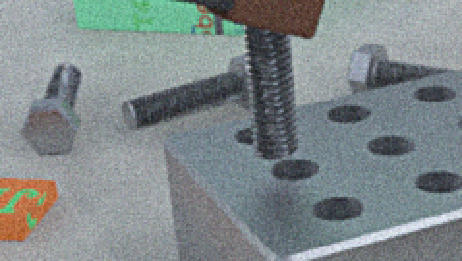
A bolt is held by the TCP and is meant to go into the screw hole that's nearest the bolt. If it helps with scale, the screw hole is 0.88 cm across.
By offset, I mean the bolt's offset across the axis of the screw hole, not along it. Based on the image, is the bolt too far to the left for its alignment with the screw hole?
Yes
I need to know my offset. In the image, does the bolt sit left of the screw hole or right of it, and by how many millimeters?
Left of it, 3.0 mm
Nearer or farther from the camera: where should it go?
farther
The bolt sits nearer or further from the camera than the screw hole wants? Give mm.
Nearer, 1.8 mm.
